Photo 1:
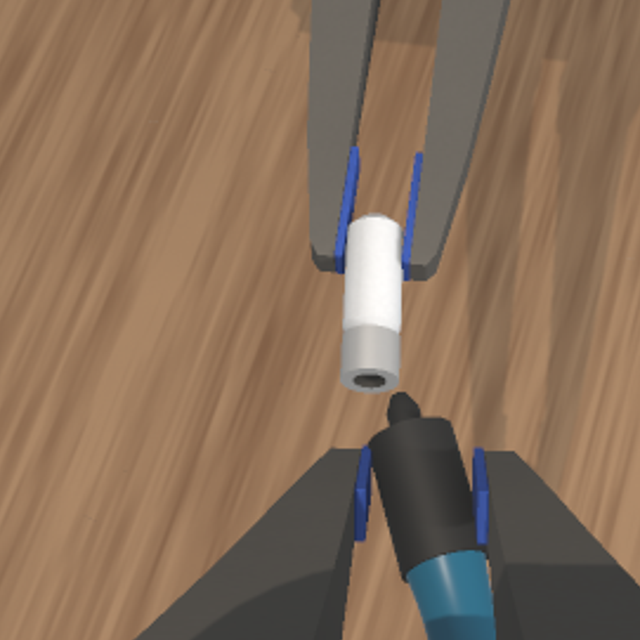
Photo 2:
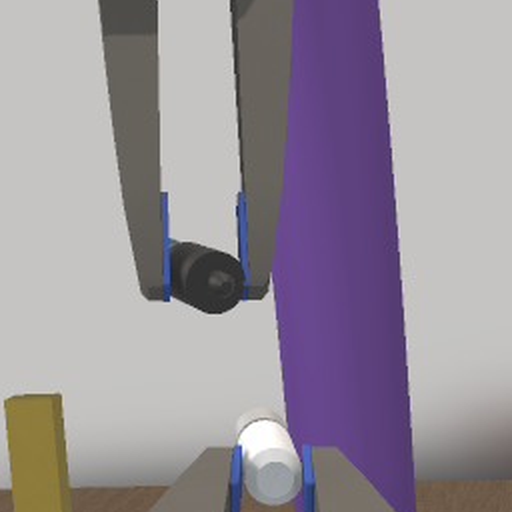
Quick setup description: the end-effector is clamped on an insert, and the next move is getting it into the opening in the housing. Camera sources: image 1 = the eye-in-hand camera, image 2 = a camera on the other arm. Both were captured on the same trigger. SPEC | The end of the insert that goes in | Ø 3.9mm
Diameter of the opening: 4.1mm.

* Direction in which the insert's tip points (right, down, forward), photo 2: [0.35, 0.19, -0.92]
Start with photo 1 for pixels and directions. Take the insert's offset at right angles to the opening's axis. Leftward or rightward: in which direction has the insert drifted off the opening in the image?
Rightward
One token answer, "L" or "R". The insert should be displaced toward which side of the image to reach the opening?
L
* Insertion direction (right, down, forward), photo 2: [0.09, 0.20, -0.98]
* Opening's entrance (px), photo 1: [369, 380]
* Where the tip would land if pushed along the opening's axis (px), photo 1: [400, 309]
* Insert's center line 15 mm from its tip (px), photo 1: [431, 515]
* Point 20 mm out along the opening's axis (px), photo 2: [250, 402]
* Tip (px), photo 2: [226, 287]
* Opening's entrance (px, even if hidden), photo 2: [260, 433]
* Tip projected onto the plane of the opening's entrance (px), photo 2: [230, 297]
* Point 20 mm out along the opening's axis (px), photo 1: [364, 527]
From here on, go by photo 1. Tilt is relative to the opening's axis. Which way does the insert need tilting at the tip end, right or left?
Right
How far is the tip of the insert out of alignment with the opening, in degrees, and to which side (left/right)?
16 degrees, left
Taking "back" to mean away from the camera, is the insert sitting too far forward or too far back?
too far forward
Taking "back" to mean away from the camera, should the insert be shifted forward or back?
back
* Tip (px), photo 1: [398, 395]
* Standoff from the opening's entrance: 11 mm
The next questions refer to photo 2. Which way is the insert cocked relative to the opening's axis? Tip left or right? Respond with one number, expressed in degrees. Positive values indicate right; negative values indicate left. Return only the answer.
16
